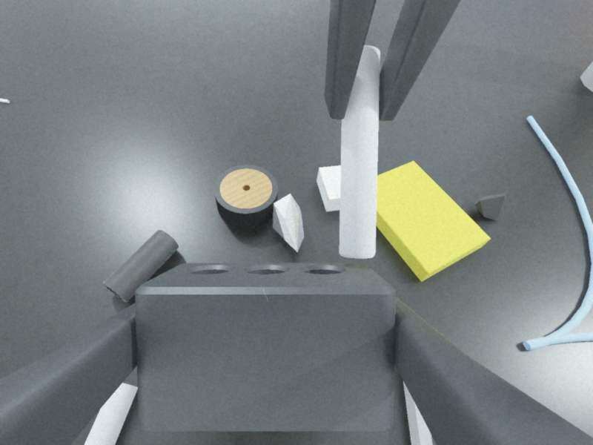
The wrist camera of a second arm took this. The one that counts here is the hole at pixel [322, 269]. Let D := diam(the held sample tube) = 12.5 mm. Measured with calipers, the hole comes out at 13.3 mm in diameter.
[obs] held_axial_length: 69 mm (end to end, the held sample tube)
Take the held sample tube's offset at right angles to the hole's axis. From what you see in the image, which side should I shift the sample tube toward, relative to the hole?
The left
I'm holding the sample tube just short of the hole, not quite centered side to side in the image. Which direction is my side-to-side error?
Rightward.
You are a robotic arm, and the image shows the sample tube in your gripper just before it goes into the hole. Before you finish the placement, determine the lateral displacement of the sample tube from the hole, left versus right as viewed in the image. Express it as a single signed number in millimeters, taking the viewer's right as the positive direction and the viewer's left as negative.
+11.7 mm
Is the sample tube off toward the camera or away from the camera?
away from the camera
